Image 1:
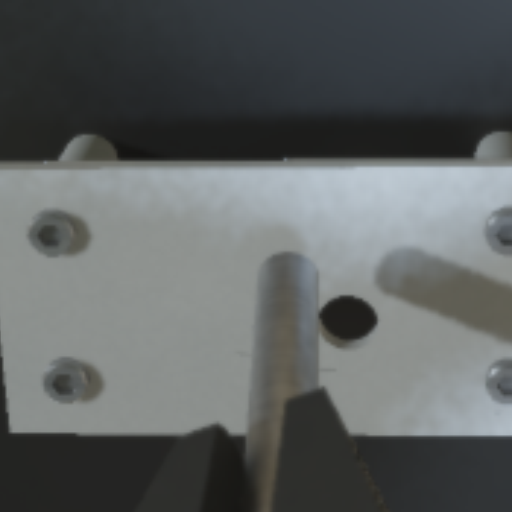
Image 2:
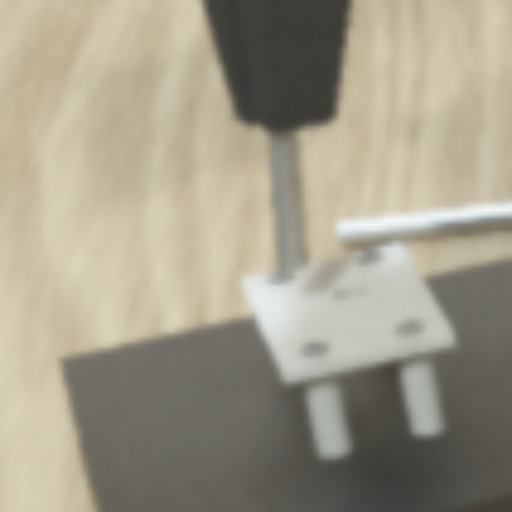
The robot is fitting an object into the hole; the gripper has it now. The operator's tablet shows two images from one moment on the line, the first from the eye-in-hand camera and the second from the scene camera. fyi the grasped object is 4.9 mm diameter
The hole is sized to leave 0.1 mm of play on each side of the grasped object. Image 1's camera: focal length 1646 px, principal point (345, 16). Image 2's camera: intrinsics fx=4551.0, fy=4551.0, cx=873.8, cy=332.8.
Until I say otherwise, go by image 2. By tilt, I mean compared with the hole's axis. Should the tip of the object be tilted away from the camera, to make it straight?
Yes
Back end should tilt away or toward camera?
toward
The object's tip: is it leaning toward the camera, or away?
toward
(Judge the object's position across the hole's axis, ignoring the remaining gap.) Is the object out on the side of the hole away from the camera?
No
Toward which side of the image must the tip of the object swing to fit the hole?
Right
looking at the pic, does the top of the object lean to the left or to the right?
right
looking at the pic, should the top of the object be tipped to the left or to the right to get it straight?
left
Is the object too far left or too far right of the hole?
left
